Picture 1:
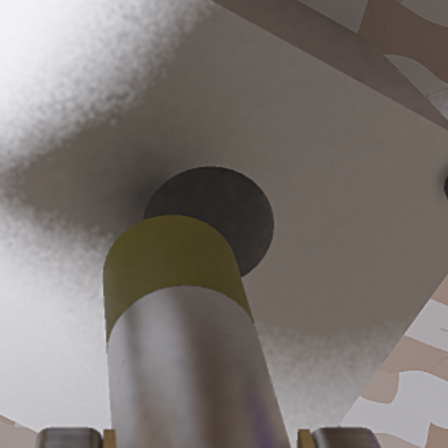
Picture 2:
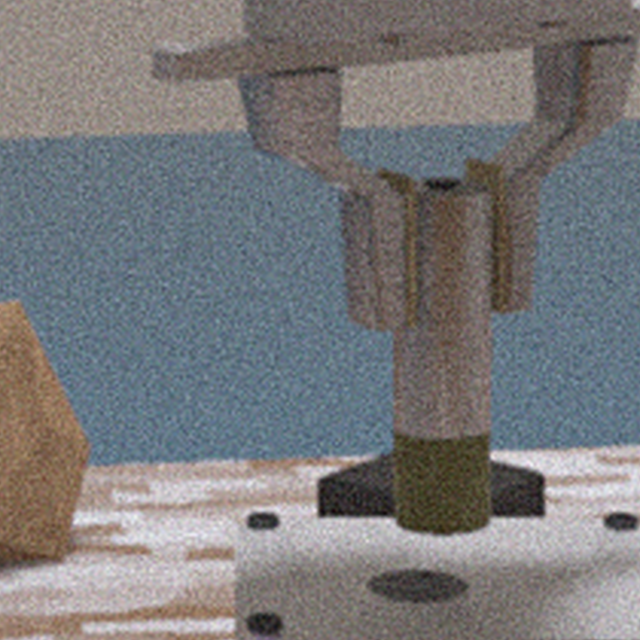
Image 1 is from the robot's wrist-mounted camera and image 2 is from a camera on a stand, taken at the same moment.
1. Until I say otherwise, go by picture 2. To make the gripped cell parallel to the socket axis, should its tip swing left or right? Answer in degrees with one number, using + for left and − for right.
1
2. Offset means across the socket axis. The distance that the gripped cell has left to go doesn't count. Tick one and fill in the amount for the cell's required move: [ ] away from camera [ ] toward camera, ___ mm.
Toward camera, 5 mm
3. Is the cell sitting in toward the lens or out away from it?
out
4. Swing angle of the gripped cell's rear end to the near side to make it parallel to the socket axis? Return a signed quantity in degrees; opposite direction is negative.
2
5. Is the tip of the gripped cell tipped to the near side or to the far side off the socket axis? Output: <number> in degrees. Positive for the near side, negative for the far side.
2
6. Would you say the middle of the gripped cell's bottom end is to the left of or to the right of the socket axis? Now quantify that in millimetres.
right, 4 mm
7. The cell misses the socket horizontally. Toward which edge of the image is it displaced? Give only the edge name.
right
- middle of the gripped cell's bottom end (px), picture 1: [169, 274]
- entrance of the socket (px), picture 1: [207, 227]
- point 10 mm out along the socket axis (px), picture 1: [216, 259]
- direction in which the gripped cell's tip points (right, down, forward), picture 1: [0.00, -0.33, 0.94]
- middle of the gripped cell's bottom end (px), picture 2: [442, 523]
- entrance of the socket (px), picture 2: [417, 585]
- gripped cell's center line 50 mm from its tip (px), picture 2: [442, 265]
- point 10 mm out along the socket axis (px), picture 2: [418, 536]
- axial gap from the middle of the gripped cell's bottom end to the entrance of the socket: 11 mm
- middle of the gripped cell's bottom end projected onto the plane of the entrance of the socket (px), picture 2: [441, 577]
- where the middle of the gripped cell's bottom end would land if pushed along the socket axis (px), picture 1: [163, 239]
